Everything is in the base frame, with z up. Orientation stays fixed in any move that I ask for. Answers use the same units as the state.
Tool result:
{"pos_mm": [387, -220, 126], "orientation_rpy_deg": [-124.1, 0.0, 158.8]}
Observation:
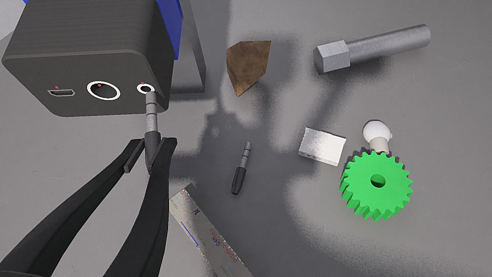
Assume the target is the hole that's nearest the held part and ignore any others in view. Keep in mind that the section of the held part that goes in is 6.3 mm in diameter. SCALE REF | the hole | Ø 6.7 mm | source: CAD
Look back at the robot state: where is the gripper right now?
[387, -220, 126]
